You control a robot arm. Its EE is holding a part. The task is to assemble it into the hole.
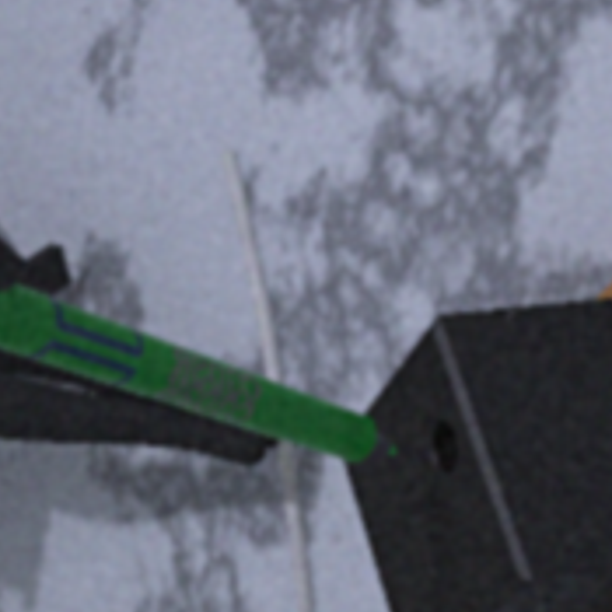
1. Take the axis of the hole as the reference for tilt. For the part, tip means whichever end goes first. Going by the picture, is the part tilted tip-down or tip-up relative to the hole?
tip-down
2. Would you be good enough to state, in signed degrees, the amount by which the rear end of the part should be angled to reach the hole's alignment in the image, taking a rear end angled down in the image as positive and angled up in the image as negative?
+16°
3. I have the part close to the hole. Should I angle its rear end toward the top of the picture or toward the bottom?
Bottom
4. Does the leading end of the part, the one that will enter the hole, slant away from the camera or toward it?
away
